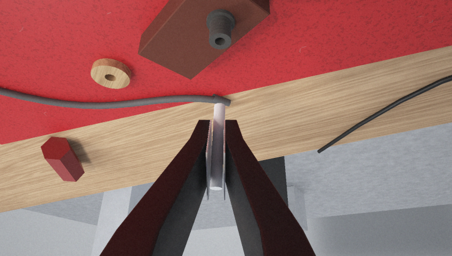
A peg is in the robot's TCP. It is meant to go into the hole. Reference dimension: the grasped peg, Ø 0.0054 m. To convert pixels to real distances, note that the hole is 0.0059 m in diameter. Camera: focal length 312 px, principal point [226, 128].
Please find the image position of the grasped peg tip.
[219, 105]
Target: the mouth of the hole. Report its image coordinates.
[220, 41]
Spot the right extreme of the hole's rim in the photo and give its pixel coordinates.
[225, 41]
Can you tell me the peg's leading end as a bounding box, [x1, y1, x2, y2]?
[214, 103, 225, 108]
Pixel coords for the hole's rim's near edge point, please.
[220, 37]
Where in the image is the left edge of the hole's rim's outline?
[214, 41]
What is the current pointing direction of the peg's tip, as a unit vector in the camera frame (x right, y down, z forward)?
[0.03, -0.90, 0.44]
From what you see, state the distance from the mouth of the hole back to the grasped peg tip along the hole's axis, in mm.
42.7
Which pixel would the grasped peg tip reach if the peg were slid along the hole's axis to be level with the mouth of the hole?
[221, 40]
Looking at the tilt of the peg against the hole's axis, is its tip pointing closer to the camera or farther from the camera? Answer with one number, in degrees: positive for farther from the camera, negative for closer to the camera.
-2
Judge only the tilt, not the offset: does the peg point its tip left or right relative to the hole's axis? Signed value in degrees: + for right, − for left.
+1
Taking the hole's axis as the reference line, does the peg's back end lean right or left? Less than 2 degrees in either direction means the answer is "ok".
ok
